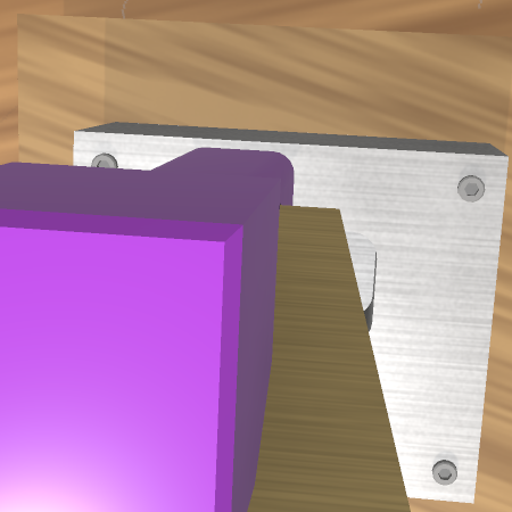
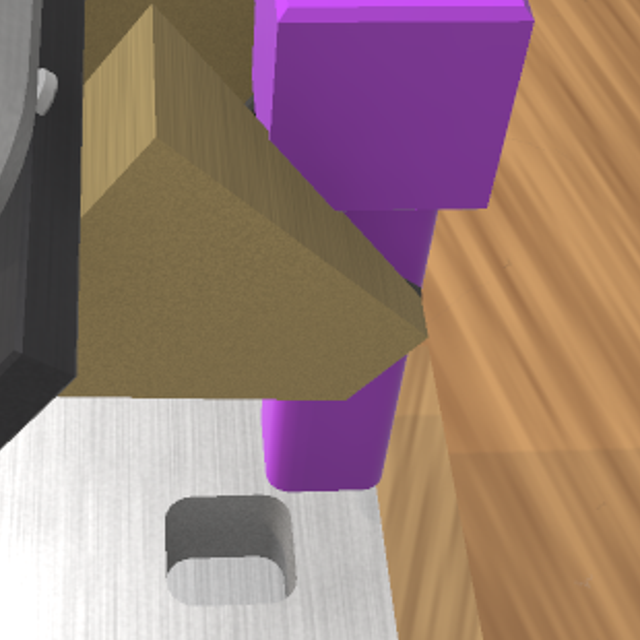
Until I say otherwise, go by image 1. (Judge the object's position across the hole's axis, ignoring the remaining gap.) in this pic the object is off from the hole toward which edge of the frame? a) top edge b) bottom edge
a
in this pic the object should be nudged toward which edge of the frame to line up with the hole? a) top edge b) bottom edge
b
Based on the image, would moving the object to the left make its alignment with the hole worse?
Yes
